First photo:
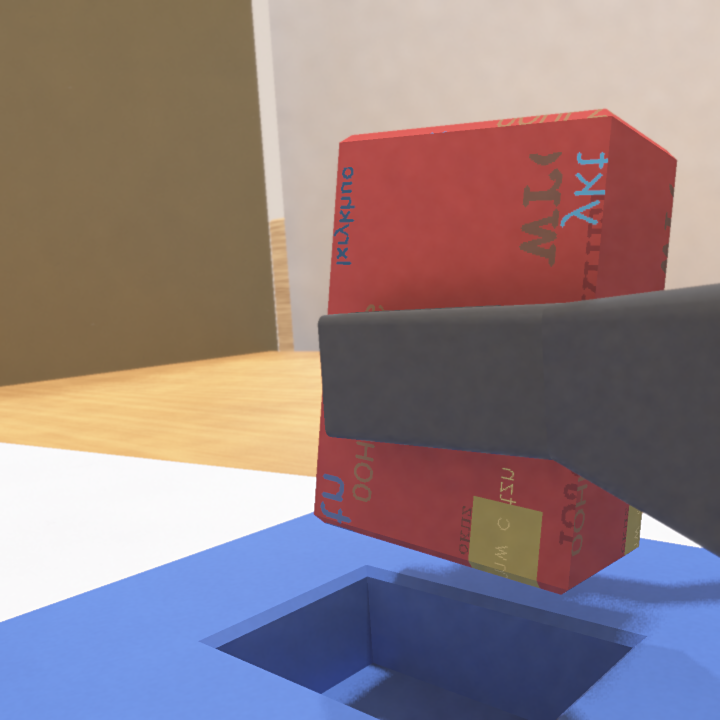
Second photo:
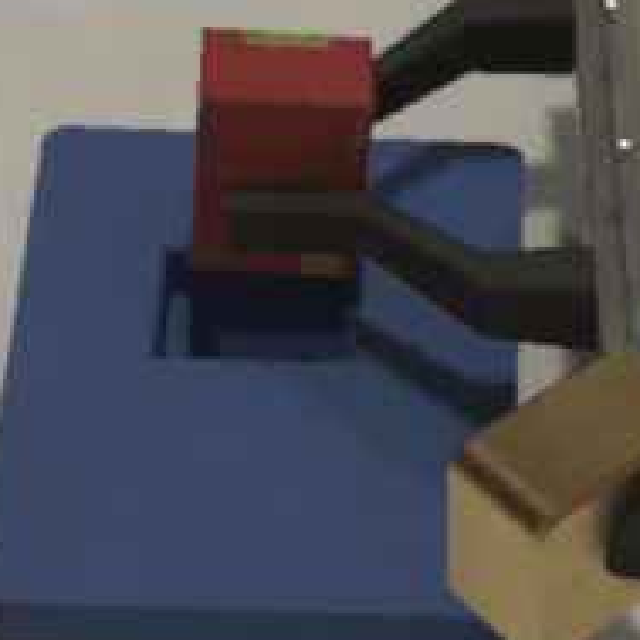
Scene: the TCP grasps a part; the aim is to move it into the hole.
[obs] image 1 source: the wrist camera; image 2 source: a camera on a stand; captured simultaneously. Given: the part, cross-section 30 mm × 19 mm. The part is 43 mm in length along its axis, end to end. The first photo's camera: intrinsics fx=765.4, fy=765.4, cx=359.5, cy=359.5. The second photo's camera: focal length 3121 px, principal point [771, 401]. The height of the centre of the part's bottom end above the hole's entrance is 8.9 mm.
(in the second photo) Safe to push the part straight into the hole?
Not yet. Swing the part's top 6° left and 5° toward the camera, pivoting on its lower end. Roll it 4° clockwise, as seen from its top. Move the part 3.4 mm left and 7.7 mm toward the camera. Then push it straight in.

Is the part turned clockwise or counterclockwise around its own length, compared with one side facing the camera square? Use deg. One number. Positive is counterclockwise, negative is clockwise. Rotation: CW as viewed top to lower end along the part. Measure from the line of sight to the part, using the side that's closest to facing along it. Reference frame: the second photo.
+3
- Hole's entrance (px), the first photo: [414, 638]
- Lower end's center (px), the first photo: [472, 538]
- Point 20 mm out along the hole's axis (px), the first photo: [402, 451]
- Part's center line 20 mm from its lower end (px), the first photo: [487, 357]
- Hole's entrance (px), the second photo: [259, 303]
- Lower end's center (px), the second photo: [273, 239]
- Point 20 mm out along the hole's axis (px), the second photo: [254, 233]
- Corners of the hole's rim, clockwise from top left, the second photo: [166, 247], [360, 254], [353, 360], [153, 353]
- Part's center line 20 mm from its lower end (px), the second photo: [279, 160]
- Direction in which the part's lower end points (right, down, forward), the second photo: [-0.17, 0.68, 0.71]
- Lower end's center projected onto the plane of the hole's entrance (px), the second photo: [275, 270]
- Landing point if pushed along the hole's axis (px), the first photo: [476, 616]
